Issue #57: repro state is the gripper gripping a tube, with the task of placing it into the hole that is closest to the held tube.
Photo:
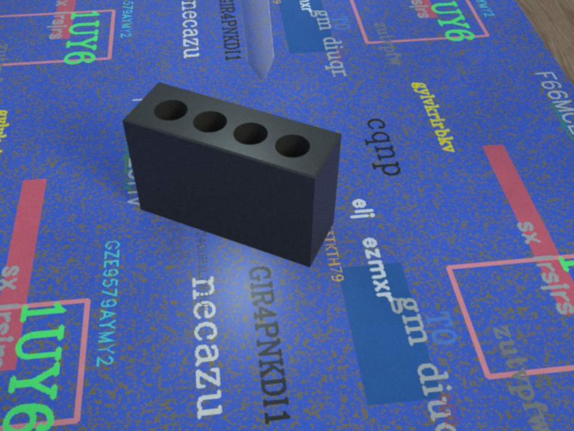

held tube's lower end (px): (262, 77)
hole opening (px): (250, 133)
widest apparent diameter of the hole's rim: 35 px
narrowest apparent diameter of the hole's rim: 22 px
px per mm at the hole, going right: 2.9
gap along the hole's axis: 23.2 mm
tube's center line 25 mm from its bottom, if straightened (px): (261, 7)
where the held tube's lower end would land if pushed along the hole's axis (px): (263, 132)
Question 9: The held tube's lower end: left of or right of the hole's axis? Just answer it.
right
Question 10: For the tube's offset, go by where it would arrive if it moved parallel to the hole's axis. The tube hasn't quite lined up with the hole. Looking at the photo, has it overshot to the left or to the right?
It has overshot to the right.
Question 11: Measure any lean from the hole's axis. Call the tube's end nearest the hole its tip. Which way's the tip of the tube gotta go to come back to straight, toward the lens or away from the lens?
Toward
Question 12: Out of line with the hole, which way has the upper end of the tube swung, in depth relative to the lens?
Toward the lens
